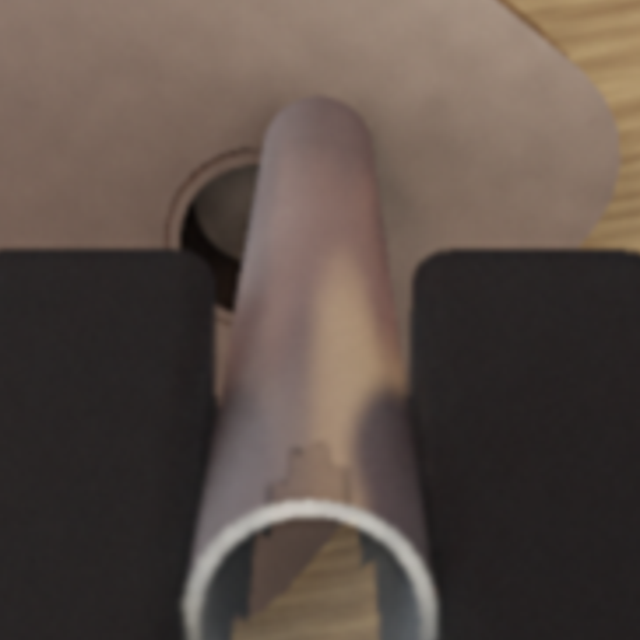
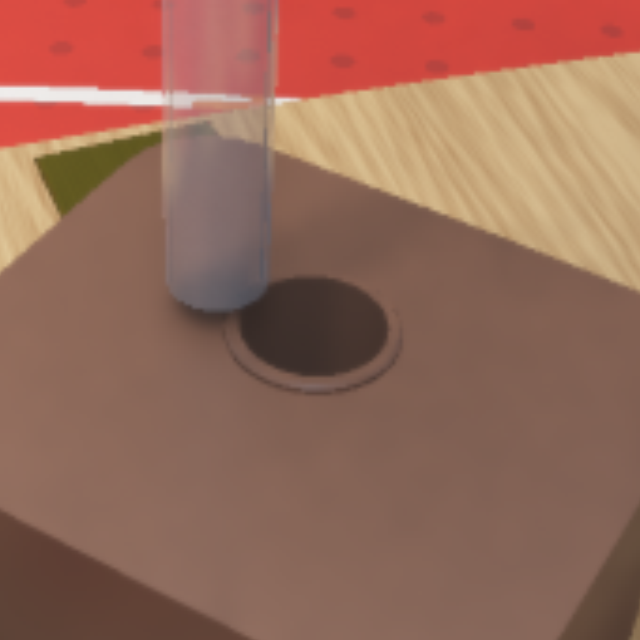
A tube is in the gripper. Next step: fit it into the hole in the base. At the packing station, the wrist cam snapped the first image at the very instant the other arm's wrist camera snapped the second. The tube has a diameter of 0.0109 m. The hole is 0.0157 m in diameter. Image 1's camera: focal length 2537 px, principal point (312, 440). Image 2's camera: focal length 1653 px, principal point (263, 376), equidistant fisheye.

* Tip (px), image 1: (318, 151)
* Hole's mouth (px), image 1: (257, 241)
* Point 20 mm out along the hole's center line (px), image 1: (252, 278)
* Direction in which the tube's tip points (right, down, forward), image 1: [0.00, -0.25, 0.97]
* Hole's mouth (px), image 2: (313, 324)
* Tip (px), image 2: (217, 277)
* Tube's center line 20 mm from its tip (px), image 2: (218, 121)
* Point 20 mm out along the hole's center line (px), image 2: (323, 170)
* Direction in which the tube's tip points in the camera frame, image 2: [-0.03, 0.72, 0.69]
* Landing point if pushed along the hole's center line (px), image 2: (217, 292)
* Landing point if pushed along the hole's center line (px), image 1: (318, 148)
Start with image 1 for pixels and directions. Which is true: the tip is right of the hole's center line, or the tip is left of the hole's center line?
Right
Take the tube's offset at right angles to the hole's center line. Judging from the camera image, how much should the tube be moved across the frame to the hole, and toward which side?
6.2 mm toward the left
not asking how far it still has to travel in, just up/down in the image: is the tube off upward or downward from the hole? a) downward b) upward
b
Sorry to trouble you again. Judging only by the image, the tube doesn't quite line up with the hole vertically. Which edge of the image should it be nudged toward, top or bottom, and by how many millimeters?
Bottom, 9.5 mm
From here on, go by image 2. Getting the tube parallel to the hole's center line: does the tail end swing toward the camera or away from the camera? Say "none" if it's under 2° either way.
none
